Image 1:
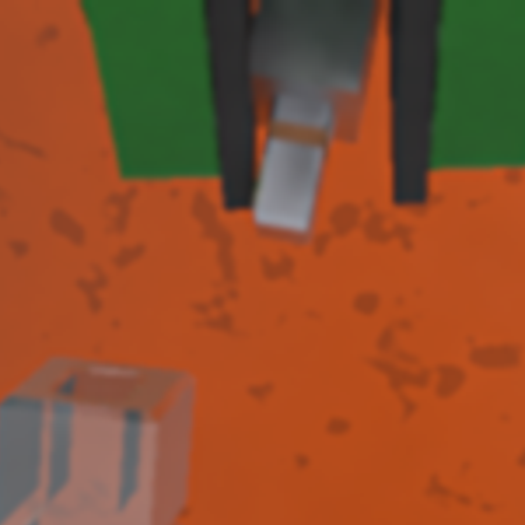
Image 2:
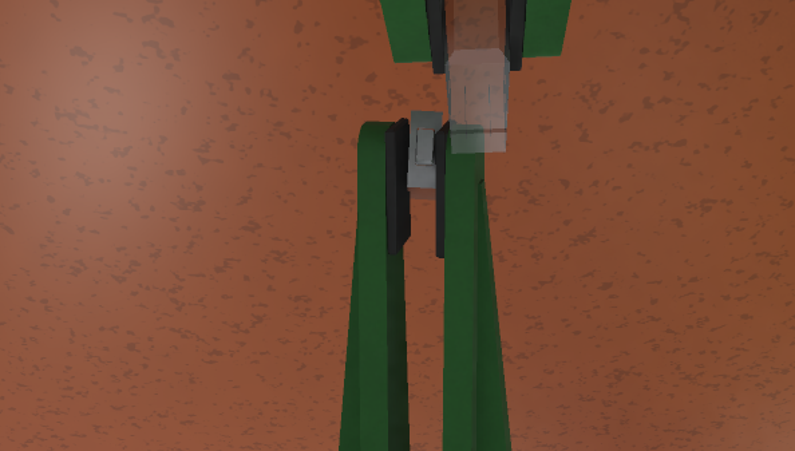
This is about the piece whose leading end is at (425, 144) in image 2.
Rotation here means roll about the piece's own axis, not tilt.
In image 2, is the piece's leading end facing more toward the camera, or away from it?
toward
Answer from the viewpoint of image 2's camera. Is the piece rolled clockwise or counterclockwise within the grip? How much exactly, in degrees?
0.7° counterclockwise
